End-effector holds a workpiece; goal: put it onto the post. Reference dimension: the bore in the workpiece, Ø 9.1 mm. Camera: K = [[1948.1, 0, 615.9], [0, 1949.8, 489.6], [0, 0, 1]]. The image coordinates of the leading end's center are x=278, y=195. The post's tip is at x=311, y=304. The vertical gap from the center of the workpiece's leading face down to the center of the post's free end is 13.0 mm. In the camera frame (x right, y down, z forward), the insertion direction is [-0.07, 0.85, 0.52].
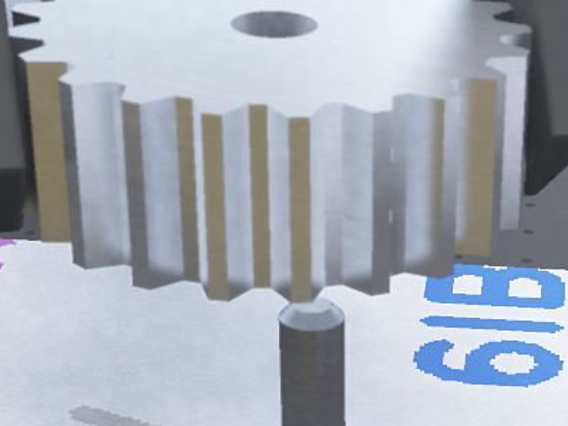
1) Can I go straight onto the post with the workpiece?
Not yet. Move the workpiece 3.4 mm right. Then guide it straight on.
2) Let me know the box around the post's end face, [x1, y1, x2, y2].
[291, 295, 331, 312]
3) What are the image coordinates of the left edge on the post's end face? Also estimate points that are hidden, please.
x=291, y=304
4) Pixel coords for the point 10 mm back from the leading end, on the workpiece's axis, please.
x=276, y=107
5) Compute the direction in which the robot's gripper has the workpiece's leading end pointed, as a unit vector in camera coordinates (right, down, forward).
[-0.07, 0.85, 0.52]
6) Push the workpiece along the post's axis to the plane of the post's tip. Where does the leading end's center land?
x=280, y=302
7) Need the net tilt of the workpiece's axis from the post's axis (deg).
0
